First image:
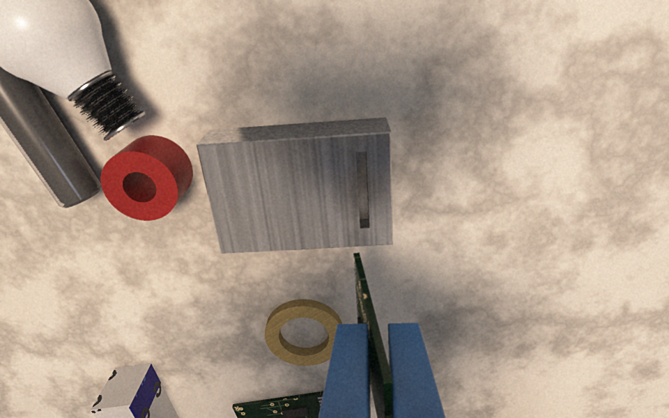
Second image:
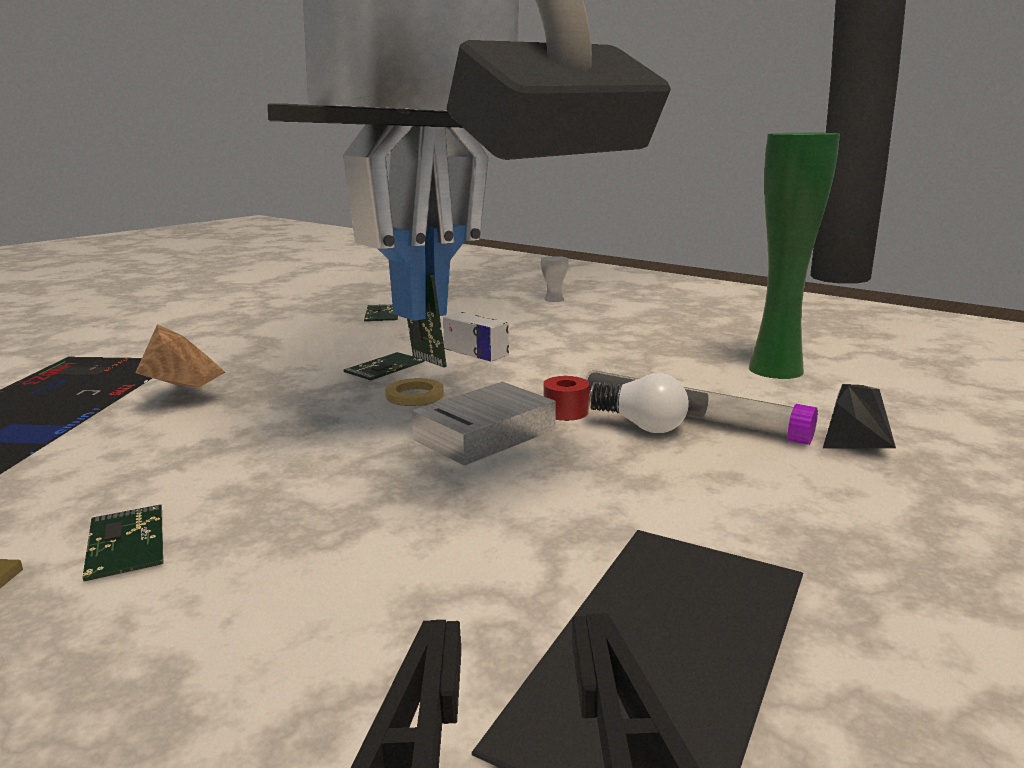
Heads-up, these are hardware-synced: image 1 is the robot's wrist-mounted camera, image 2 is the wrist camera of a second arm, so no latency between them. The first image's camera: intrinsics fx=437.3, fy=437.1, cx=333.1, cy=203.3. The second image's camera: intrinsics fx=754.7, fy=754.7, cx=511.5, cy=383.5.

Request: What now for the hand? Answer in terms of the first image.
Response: Swing the gripped object's rear end 6° to the left, pivoting on its leading end. Move the gripped object 3 mm to the right and 20 mm toward the viewer. Then guide it straight in.
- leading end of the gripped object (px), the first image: x=358, y=288
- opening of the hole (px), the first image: x=363, y=191
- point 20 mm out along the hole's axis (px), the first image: x=366, y=224
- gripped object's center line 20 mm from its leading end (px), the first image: x=370, y=341
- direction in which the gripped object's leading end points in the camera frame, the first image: [-0.09, -0.45, 0.89]
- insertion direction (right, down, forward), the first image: [0.01, -0.45, 0.89]
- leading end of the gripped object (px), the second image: x=429, y=361
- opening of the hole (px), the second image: x=453, y=416
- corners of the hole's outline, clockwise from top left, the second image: x=433, y=409, x=438, y=408, x=473, y=423, x=468, y=425
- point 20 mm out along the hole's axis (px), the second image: x=451, y=373
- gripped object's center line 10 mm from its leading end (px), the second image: x=426, y=341
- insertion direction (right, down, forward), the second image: [0.01, 0.94, 0.34]
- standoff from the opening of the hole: 20 mm
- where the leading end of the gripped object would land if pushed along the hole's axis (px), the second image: x=431, y=402
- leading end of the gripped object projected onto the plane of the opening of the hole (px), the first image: x=356, y=248

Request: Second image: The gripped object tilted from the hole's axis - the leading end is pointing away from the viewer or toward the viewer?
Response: away

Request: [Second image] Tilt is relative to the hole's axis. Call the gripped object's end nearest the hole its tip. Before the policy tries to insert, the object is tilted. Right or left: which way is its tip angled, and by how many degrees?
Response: Right, 5 degrees

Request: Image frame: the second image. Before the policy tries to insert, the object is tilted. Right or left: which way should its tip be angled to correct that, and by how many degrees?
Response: Left, 5 degrees
